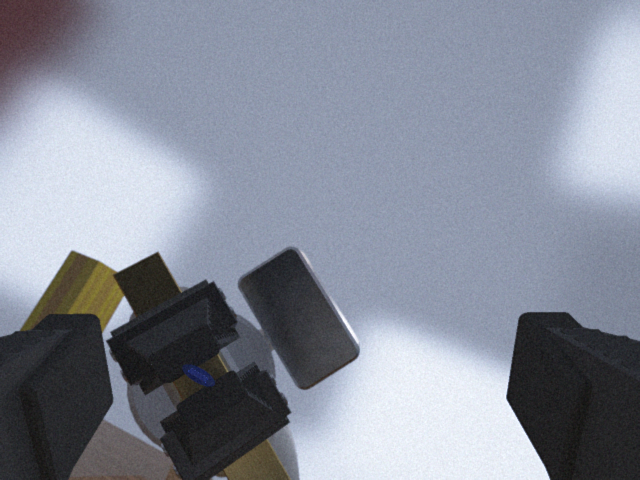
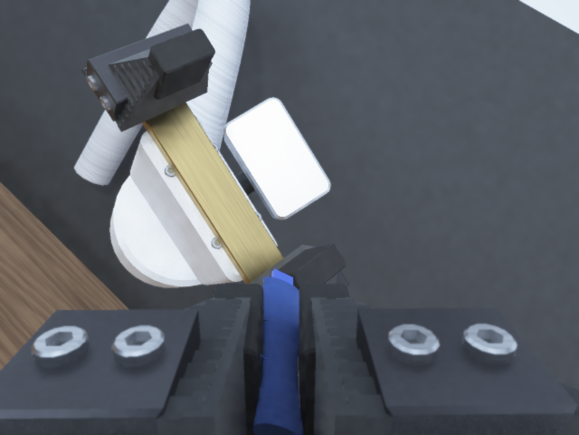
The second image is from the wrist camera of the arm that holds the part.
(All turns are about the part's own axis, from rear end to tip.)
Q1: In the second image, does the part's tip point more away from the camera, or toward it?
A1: away
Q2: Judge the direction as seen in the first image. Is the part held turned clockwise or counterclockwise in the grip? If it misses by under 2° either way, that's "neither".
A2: counterclockwise
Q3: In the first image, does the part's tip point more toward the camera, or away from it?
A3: toward
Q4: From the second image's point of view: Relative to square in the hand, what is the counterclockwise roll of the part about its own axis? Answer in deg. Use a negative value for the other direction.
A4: -28
